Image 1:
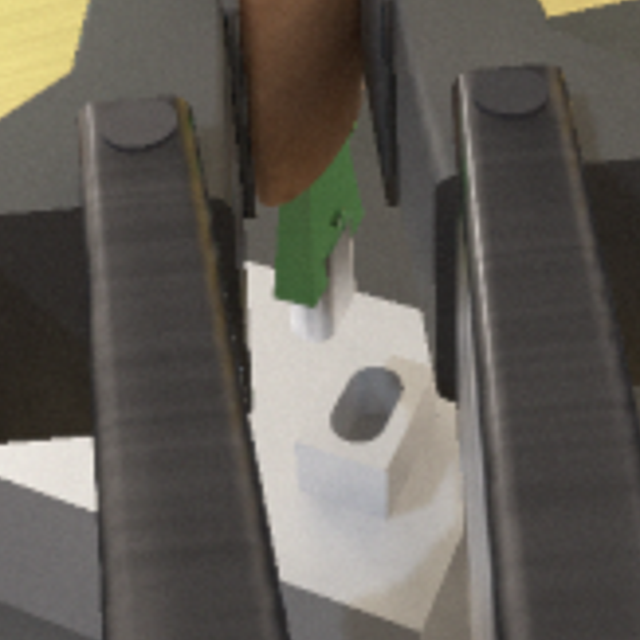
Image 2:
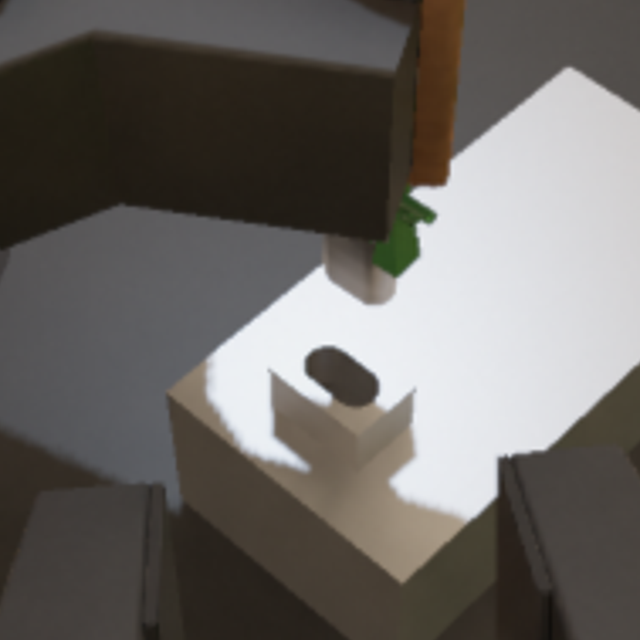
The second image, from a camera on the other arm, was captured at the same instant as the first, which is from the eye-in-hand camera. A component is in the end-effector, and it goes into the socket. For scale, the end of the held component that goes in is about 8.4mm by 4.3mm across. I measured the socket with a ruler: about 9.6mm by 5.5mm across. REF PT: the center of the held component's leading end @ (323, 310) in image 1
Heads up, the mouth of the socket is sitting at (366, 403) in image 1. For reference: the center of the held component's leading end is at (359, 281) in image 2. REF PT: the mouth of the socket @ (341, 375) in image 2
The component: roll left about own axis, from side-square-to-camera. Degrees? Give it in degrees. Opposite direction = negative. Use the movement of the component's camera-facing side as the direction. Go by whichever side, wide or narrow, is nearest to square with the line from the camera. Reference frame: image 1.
24

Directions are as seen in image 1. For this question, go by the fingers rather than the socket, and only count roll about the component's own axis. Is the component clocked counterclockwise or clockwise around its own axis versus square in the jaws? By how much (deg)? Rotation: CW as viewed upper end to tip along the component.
Clockwise, 26 degrees

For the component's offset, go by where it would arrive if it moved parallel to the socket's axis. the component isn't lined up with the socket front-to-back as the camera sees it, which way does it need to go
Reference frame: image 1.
forward, toward the camera

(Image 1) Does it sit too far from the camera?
Yes.
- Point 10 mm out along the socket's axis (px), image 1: (363, 328)
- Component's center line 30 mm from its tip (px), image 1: (305, 43)
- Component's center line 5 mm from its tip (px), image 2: (360, 248)
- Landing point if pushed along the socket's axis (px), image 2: (357, 352)
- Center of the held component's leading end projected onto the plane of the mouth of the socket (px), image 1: (329, 399)

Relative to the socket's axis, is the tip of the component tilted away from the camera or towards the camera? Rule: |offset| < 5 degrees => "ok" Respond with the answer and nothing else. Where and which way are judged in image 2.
ok
